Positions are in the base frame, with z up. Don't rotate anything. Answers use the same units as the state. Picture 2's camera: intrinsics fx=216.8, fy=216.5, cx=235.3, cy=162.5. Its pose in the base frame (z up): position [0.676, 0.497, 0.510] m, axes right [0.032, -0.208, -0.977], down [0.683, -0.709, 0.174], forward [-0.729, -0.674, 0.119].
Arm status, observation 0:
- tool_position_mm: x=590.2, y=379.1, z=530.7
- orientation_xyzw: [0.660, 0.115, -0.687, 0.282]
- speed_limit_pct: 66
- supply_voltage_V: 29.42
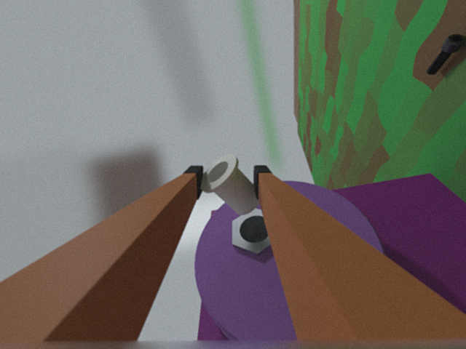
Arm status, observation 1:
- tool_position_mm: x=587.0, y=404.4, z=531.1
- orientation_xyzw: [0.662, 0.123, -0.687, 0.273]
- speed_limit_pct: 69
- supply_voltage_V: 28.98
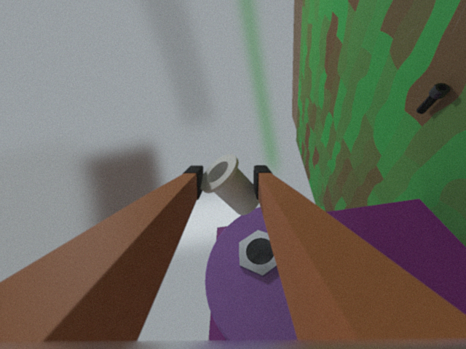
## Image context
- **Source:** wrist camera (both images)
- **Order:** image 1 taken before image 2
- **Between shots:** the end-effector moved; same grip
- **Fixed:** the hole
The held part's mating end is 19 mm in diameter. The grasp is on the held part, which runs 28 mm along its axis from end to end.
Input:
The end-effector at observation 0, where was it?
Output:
x=590.2, y=379.1, z=530.7
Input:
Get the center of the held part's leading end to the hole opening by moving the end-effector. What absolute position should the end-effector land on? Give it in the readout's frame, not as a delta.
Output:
x=596.4, y=357.5, z=531.0
